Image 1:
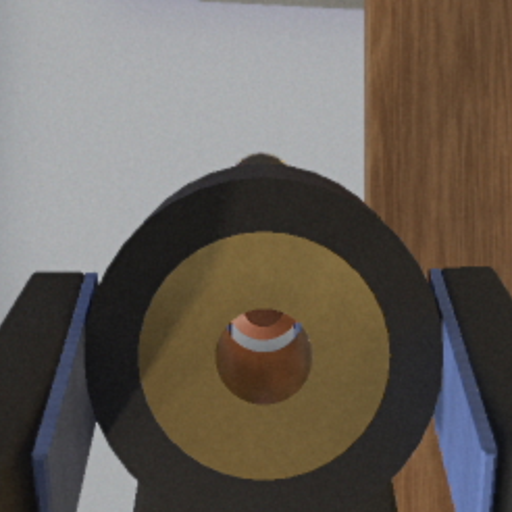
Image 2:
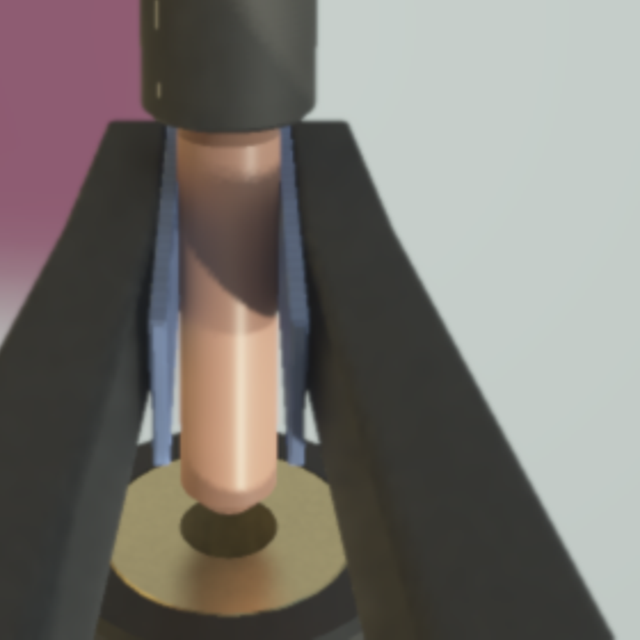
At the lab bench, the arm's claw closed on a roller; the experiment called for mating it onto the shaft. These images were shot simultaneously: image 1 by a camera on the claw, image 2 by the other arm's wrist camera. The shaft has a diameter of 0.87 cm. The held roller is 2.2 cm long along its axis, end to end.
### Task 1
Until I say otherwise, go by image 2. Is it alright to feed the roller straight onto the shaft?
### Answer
Yes. It's lined up and straight, so guide it straight on.
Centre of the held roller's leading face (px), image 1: [263, 312]
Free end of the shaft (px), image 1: [263, 306]
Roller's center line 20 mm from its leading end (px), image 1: [263, 352]
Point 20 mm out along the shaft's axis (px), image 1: [264, 350]
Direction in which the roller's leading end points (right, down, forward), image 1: [-0.01, -0.08, 1.00]
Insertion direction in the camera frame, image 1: [-0.01, -0.10, 1.00]
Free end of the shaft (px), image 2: [228, 497]
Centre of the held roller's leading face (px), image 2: [228, 525]
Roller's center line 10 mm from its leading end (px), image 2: [228, 617]
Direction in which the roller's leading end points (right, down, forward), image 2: [0.00, -0.97, -0.26]
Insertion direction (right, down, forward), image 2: [0.00, -0.97, -0.24]
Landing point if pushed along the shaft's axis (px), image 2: [228, 497]
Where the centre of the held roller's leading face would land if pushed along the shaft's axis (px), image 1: [263, 306]
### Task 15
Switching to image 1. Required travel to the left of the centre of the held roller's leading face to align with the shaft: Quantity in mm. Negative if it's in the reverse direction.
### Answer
0
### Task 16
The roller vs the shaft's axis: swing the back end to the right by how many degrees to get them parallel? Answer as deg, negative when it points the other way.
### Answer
+0.1
